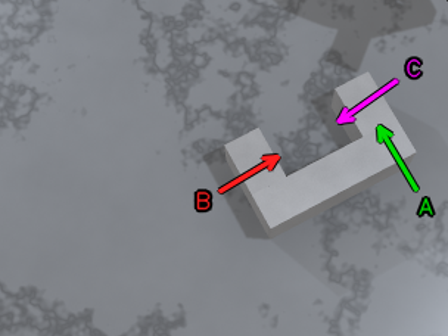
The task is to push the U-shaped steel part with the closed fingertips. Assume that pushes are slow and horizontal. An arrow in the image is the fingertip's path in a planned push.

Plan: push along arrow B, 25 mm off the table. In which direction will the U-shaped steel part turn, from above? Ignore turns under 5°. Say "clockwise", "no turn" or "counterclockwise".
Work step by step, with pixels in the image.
The push goes from (220, 191) to (276, 157).
In the image, it goes mostly right.
The center of mass is at (323, 163).
The push's line passes above the center of mass.
Pushing right, above the center of mass, turns it clockwise.
Answer: clockwise
